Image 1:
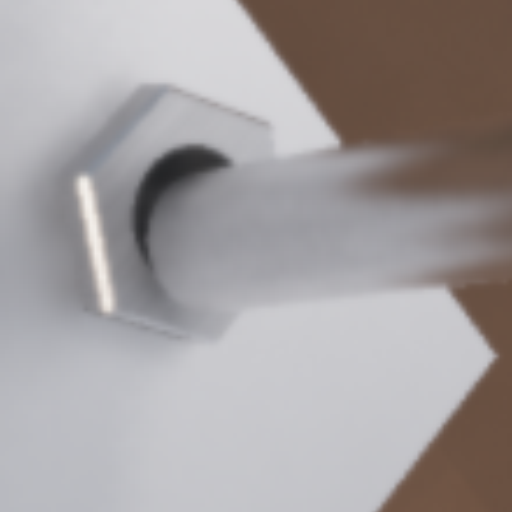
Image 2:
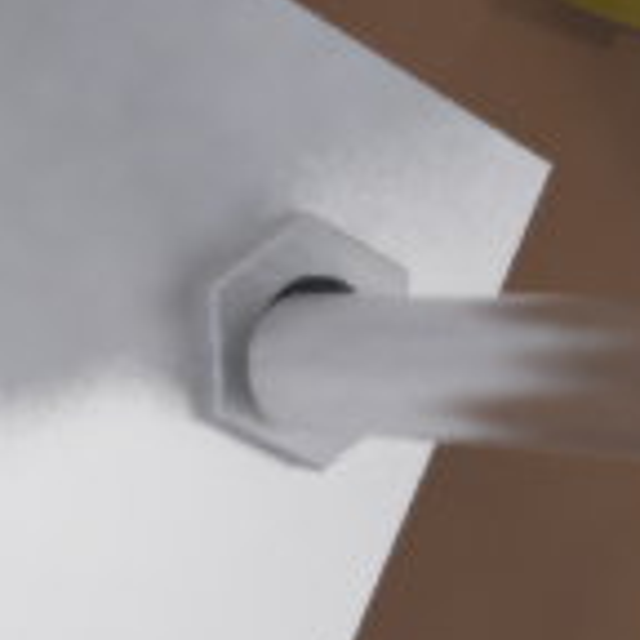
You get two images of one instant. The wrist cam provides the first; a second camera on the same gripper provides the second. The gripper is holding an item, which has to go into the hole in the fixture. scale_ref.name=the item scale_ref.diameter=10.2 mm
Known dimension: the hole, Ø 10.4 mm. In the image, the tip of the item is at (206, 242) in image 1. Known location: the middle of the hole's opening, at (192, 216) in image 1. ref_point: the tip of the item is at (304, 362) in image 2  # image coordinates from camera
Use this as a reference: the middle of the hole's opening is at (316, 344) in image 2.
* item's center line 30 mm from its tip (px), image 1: (480, 201)
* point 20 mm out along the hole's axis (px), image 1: (366, 230)
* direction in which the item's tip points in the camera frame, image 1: [-0.61, 0.11, 0.79]
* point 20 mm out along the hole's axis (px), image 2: (466, 367)
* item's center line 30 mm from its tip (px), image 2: (588, 376)
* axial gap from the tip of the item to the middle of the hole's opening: 0.9 mm
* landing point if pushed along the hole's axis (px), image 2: (298, 361)
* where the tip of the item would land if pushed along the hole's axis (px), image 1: (199, 242)
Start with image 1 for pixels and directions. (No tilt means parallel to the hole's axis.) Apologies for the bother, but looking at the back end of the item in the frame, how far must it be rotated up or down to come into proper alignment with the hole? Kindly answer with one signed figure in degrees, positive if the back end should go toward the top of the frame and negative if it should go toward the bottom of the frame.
-8°
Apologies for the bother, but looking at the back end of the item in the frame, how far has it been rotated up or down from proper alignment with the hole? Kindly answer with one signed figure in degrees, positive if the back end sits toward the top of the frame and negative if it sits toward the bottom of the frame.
+8°
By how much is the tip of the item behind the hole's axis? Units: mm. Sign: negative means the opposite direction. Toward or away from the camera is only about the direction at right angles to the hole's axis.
+0.8
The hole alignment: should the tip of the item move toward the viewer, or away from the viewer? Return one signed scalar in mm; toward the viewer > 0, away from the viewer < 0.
+0.8
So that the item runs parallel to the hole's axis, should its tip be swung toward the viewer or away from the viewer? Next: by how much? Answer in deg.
toward, 1°
